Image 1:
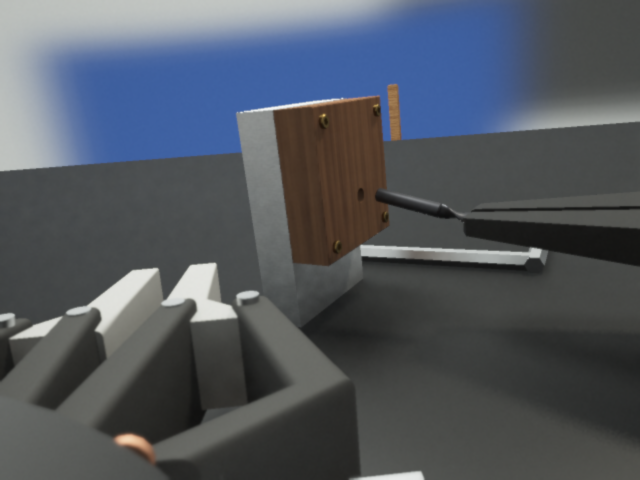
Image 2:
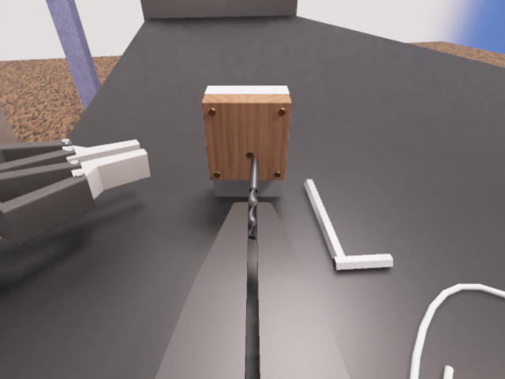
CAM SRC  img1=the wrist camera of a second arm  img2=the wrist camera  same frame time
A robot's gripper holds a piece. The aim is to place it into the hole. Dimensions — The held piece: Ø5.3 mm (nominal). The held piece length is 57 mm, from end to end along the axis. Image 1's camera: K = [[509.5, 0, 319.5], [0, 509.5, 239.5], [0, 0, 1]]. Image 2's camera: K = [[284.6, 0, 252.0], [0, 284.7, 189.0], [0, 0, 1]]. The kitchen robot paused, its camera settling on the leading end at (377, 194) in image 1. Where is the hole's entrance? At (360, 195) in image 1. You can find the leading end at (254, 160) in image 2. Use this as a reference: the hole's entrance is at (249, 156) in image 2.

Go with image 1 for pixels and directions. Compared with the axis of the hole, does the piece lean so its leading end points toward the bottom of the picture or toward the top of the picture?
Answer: up
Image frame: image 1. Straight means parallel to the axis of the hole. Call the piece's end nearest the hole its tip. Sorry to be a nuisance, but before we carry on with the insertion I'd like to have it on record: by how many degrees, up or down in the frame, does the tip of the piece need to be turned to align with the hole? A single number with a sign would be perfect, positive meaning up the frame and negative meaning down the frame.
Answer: -13°
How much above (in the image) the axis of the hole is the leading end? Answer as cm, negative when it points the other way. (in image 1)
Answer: 0.04
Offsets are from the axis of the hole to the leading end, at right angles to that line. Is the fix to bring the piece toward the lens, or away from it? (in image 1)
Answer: Toward the lens, 3.2 mm.
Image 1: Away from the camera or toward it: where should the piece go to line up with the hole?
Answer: Toward it
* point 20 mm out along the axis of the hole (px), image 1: (409, 195)
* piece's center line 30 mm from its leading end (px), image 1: (452, 213)
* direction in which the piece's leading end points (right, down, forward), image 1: [-0.83, -0.28, 0.48]
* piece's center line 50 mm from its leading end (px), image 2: (252, 225)
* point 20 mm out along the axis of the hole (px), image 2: (249, 172)
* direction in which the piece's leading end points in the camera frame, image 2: [0.03, -0.75, 0.66]
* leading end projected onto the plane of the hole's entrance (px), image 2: (254, 156)
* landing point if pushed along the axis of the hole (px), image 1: (364, 194)
